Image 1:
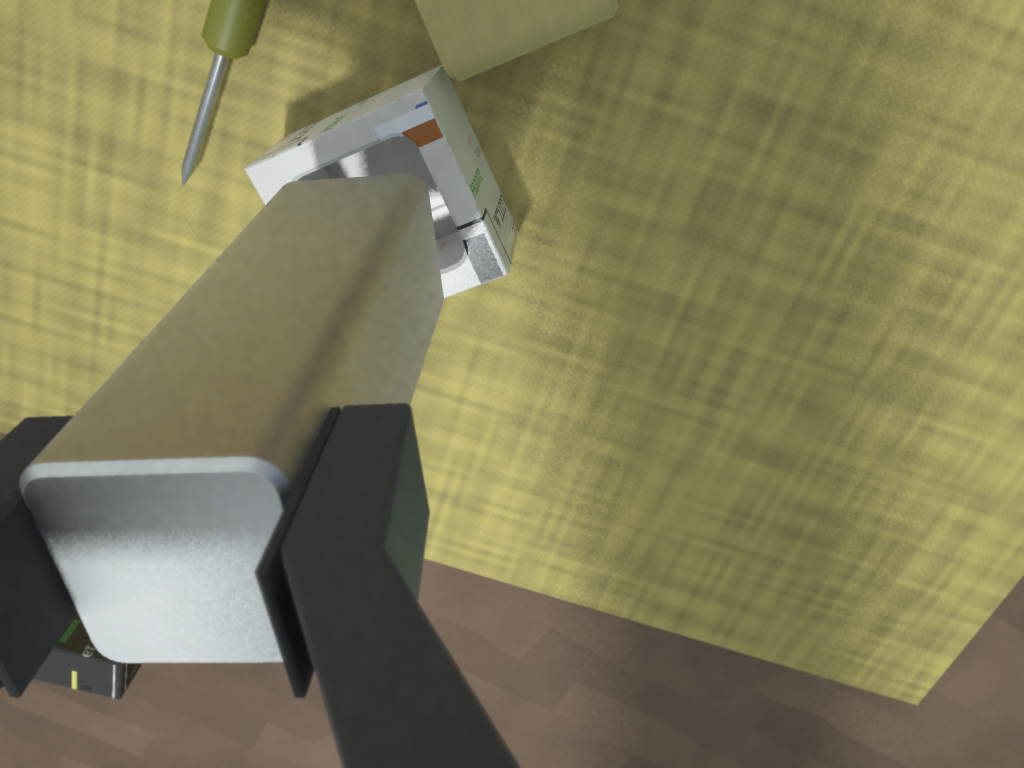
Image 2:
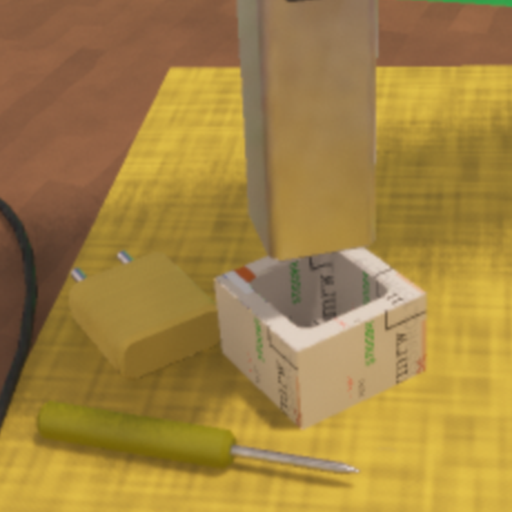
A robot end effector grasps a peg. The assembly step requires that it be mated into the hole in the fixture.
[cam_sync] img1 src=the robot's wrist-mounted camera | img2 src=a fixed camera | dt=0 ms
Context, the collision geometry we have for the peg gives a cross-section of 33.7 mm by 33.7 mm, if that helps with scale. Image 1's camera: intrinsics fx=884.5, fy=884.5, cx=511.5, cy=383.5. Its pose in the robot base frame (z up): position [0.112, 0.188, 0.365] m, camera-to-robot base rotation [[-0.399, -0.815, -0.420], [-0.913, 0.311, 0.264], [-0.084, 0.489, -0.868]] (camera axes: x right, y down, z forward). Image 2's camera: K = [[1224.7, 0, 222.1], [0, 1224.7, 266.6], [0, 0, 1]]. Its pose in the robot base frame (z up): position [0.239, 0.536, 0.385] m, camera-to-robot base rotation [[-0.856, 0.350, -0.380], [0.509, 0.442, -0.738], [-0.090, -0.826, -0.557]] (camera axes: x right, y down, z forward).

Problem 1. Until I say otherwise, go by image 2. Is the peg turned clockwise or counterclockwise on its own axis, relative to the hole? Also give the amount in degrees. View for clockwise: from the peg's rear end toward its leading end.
clockwise, 18°

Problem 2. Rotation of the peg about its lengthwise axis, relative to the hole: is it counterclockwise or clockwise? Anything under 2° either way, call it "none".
clockwise

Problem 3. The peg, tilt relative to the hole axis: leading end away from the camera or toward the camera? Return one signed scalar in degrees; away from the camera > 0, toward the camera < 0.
-1

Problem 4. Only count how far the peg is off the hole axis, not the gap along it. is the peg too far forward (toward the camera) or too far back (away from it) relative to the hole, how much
too far back, 1 mm

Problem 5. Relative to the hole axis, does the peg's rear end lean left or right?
right

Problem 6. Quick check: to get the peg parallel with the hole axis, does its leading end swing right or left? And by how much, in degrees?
right, 2°

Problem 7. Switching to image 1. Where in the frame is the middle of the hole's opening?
(378, 222)

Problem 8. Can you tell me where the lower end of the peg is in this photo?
(364, 248)

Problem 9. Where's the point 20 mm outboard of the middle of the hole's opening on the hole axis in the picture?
(359, 251)

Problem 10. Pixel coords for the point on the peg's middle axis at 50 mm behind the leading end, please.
(302, 357)

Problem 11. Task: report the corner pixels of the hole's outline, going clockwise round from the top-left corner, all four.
(284, 185), (408, 130), (470, 259), (351, 305)

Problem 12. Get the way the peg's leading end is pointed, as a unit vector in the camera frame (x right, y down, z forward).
[0.08, -0.52, 0.85]

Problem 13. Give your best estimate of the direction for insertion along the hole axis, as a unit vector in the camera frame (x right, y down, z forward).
[0.08, -0.49, 0.87]

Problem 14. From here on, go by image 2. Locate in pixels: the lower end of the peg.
(310, 228)

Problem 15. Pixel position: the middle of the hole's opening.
(317, 284)

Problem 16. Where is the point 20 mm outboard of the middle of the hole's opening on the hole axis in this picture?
(314, 232)

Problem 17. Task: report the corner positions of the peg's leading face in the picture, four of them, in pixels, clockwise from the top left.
(250, 212), (343, 196), (373, 246), (274, 262)

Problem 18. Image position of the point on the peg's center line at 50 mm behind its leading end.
(306, 82)

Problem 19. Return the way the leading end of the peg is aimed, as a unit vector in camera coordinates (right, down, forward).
[0.06, 0.83, 0.55]

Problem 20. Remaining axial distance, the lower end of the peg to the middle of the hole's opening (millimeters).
21 mm

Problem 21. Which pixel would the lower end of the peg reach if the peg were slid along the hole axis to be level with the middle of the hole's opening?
(313, 283)

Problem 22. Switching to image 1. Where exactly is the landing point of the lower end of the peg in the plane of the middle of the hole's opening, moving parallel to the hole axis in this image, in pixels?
(383, 218)
